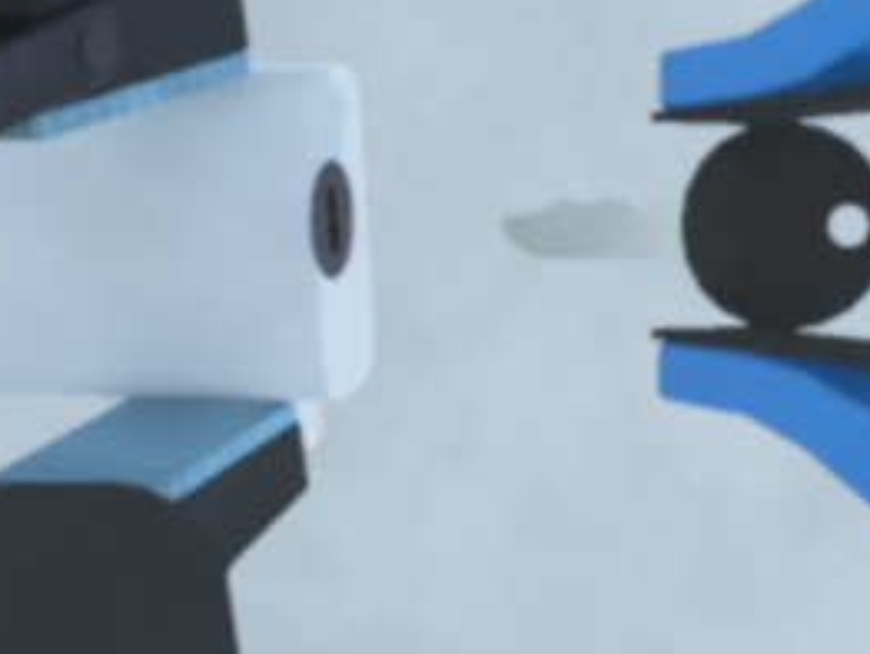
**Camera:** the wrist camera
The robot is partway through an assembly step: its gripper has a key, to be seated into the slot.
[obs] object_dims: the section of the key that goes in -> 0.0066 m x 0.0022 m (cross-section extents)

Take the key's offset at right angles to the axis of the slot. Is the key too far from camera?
No
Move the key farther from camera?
Yes
